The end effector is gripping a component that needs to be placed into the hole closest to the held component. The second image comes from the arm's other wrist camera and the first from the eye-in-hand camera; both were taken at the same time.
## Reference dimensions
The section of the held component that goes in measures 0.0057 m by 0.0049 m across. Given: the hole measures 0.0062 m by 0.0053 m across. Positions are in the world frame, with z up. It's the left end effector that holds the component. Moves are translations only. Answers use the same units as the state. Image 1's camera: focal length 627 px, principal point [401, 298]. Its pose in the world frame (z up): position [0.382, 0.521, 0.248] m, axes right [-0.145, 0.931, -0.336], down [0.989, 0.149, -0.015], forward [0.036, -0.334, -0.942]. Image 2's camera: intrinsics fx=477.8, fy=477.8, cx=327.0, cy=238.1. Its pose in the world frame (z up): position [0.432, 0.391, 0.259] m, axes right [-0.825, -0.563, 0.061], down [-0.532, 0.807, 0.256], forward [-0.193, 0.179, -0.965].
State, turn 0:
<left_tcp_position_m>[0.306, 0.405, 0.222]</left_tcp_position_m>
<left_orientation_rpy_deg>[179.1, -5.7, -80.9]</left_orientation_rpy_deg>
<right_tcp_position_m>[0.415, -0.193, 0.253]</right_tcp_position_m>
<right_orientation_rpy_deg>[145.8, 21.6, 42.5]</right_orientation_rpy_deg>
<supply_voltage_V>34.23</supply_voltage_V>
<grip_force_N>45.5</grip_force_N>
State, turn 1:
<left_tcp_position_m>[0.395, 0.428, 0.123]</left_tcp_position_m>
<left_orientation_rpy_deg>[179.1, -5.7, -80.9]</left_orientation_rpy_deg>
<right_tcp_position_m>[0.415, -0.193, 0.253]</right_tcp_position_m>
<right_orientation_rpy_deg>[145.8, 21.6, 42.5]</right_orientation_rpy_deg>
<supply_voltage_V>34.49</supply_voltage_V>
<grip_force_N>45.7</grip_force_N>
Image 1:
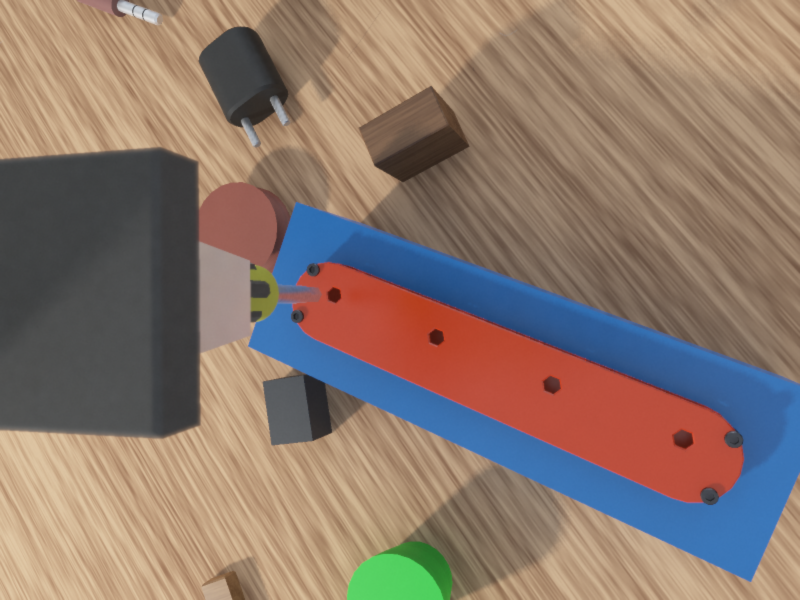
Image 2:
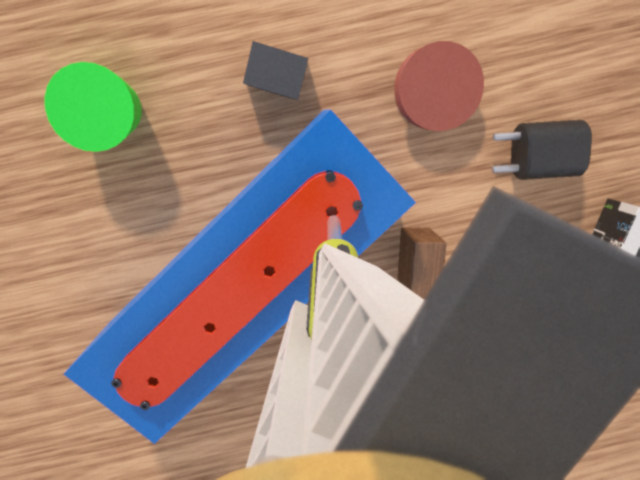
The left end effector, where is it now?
[0.395, 0.428, 0.123]
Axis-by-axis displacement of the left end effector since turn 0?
[0.089, 0.023, -0.099]
